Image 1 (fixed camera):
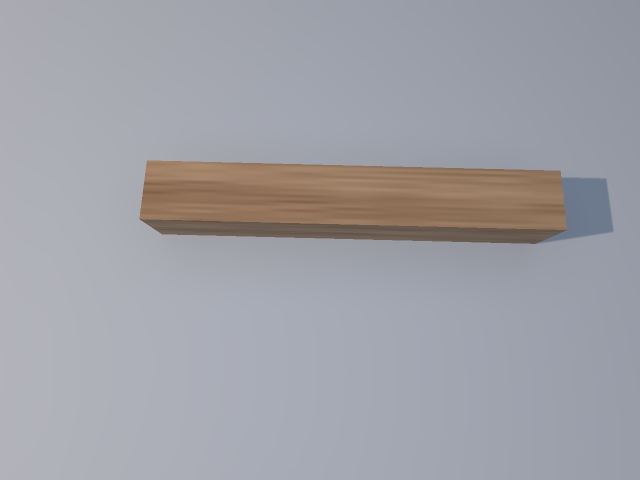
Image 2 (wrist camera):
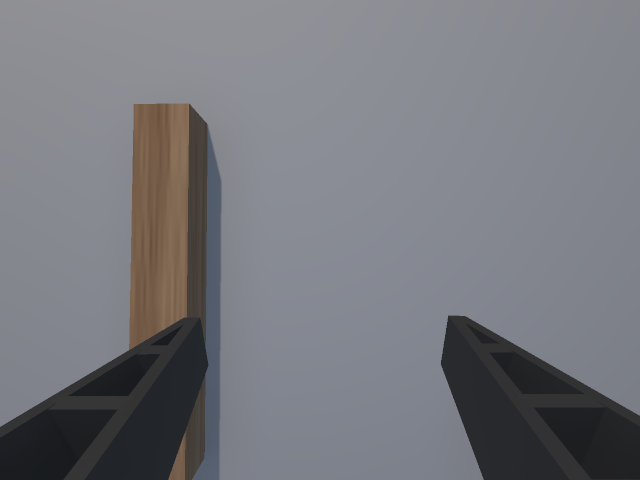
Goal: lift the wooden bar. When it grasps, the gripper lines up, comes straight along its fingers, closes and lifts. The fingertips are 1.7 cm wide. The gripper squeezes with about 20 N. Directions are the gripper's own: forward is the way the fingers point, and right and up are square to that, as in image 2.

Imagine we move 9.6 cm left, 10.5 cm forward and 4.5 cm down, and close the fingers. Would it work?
Yes.

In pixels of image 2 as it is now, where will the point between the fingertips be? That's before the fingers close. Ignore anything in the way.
(166, 289)

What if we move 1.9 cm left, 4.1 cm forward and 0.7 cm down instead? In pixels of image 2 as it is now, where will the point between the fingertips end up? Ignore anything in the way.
(277, 287)

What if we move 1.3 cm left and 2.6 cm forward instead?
(287, 292)

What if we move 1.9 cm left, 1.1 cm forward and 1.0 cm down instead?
(264, 343)

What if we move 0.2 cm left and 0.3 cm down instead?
(317, 350)

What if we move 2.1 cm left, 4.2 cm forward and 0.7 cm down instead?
(270, 288)

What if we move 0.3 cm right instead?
(333, 341)

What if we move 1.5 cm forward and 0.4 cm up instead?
(323, 300)

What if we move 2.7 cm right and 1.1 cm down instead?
(415, 371)
